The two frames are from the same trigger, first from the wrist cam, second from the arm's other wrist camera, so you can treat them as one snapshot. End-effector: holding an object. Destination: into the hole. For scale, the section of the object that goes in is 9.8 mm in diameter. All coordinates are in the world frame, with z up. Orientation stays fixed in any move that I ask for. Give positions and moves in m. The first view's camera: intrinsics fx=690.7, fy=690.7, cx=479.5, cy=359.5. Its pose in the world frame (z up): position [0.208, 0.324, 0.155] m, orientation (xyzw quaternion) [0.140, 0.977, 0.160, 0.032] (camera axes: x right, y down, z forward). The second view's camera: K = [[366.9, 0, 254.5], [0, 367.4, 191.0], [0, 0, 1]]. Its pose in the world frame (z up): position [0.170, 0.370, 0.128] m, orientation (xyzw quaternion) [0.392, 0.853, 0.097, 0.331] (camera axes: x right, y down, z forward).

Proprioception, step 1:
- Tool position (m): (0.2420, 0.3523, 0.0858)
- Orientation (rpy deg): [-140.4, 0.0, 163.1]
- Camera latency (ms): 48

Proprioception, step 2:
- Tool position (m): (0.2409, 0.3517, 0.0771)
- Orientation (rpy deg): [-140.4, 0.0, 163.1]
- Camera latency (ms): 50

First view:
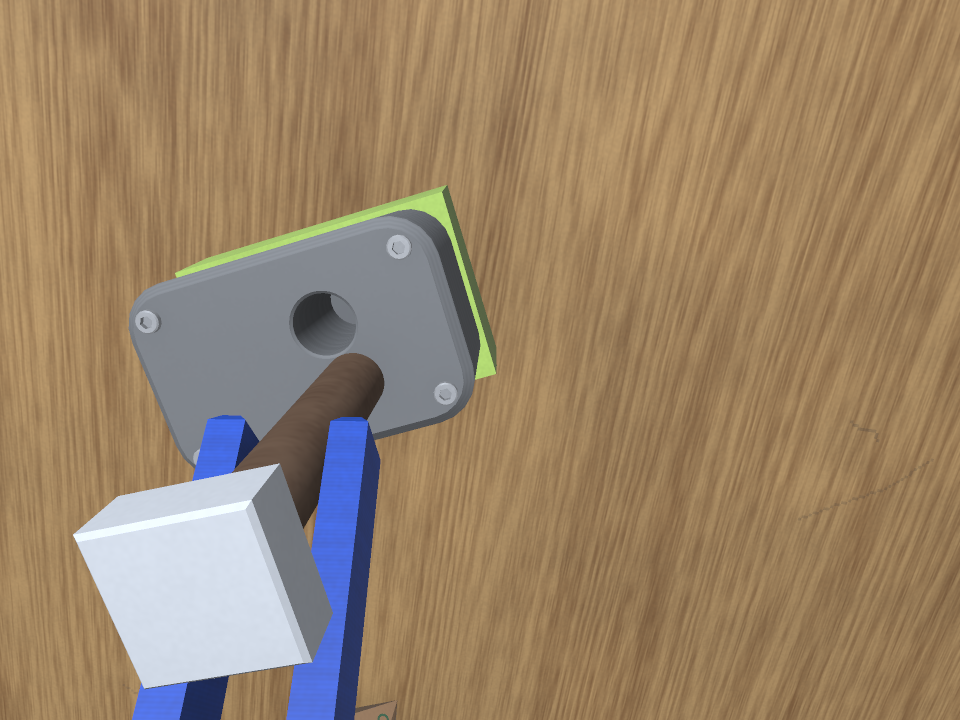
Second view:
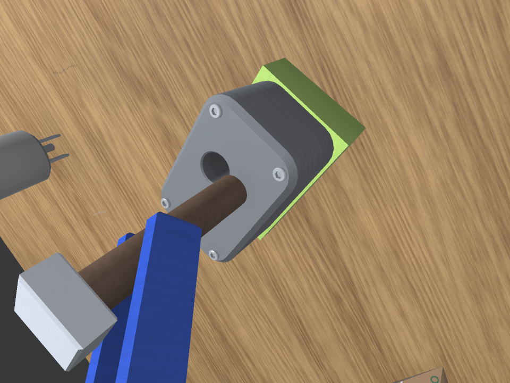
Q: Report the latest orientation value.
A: [-140.4, 0.0, 163.1]

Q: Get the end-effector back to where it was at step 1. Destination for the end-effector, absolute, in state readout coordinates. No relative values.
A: (0.2420, 0.3523, 0.0858)

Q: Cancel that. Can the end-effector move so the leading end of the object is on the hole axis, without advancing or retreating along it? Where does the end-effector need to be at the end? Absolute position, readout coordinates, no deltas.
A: (0.2441, 0.3421, 0.0764)
